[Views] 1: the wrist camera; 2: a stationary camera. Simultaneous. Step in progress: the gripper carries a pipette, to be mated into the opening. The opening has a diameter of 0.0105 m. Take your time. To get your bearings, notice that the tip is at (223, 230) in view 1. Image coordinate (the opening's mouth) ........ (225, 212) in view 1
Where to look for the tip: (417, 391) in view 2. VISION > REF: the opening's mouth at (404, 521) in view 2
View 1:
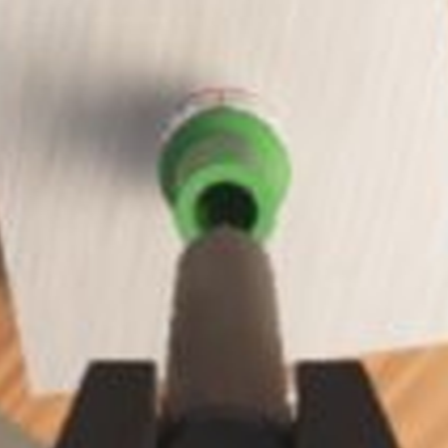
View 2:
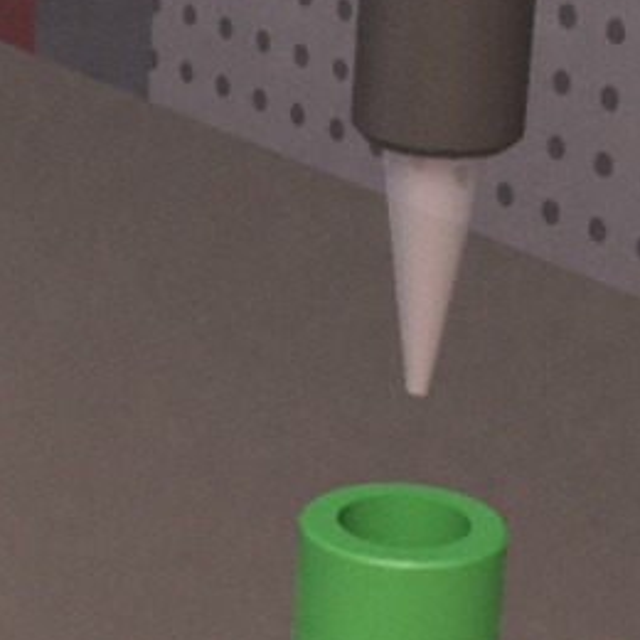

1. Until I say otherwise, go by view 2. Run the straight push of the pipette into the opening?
Yes. It's lined up and straight, so guide it straight in.
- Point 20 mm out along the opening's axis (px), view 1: (226, 250)
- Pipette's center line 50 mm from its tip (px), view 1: (225, 356)
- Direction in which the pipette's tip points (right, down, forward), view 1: [0.00, -0.26, 0.96]
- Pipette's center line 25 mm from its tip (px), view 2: (441, 76)
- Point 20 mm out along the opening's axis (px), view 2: (422, 278)
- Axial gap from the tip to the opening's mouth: 0.0107 m
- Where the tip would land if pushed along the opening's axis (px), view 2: (407, 520)
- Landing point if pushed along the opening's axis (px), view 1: (223, 211)
